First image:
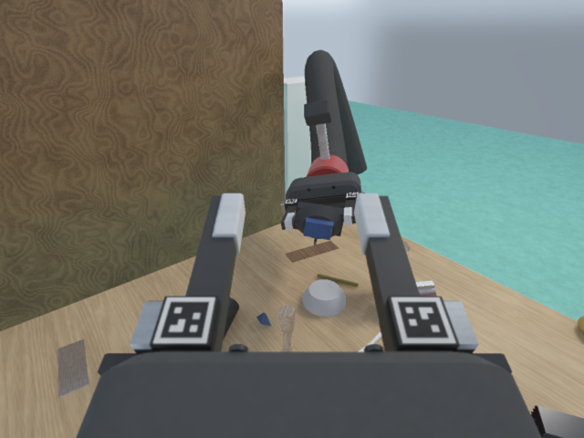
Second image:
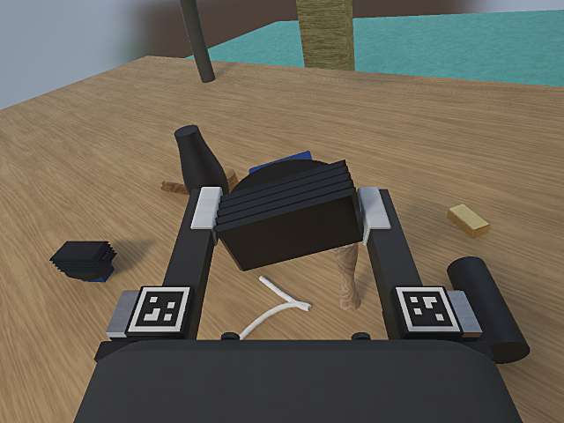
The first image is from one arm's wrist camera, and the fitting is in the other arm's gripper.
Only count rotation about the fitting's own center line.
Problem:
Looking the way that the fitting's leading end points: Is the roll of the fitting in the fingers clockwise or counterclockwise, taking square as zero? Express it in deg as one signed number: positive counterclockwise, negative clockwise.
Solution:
17.6
